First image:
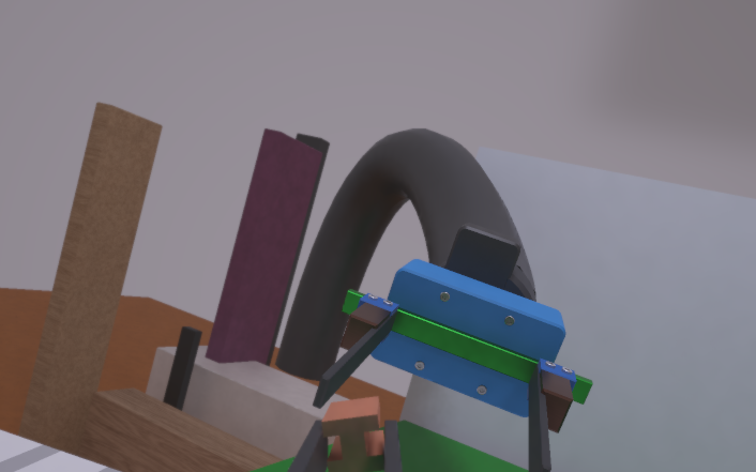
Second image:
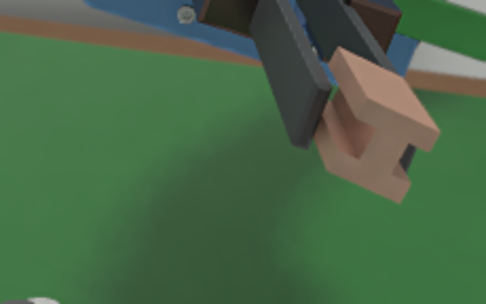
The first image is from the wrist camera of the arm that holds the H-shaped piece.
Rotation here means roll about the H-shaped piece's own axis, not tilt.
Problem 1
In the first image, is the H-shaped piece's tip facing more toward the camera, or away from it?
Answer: Away
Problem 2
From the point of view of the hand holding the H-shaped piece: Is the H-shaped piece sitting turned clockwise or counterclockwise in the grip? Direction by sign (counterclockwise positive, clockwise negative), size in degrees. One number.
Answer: 8
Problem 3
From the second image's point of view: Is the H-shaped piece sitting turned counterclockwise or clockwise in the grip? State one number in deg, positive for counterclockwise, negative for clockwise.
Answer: -8
